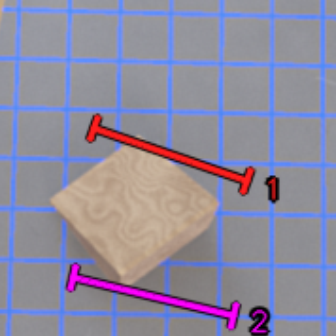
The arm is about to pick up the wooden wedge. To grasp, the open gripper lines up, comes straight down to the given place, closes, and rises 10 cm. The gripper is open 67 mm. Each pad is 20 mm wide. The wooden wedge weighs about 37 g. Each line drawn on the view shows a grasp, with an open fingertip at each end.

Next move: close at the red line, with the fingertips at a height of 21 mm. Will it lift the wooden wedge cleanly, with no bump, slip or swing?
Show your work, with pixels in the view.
Open fingertips: (93, 128) and (246, 180)
Way in: clear.
The fingers overlap it by 11 mm from their tips.
They meet a corner or a slope.
That's too steep for friction to hold.
Answer: No
